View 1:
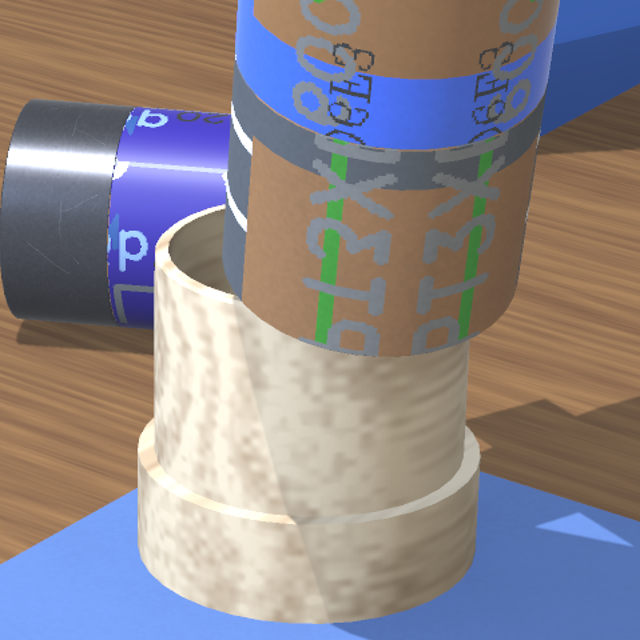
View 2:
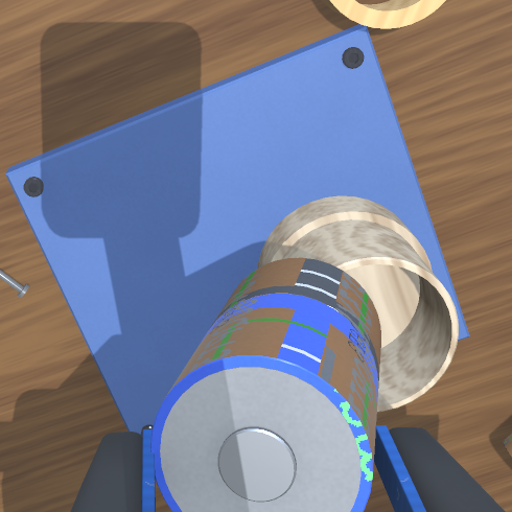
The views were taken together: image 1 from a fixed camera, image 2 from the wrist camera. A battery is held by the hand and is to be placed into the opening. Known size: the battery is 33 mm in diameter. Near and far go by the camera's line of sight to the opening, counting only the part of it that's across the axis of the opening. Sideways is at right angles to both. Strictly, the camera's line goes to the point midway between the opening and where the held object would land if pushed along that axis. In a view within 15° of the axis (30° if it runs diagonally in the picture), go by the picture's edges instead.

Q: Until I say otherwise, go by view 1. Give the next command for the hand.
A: Swing the battery's rear end 3 deg left and 16 deg farther from the camera, pivoting on its leading end. Move the battery 6.4 mm left and 15.4 mm farther from the camera. Then guide it straight in.
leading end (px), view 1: x=370, y=264
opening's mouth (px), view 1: x=315, y=250
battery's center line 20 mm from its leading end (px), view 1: x=386, y=117
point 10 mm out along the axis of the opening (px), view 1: x=317, y=169
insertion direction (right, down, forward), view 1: [-0.06, 0.91, 0.41]
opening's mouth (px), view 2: x=372, y=338
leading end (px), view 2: x=300, y=333
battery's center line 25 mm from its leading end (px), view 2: x=286, y=375
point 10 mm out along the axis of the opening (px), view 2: x=383, y=359
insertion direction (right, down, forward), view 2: [0.01, -0.32, 0.95]
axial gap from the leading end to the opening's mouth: 4.5 mm
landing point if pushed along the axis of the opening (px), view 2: x=297, y=324
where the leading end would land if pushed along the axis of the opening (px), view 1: x=369, y=302
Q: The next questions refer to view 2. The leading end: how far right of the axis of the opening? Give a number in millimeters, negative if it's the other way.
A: -13.4
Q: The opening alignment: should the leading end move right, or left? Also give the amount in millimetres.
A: 13.4 mm right
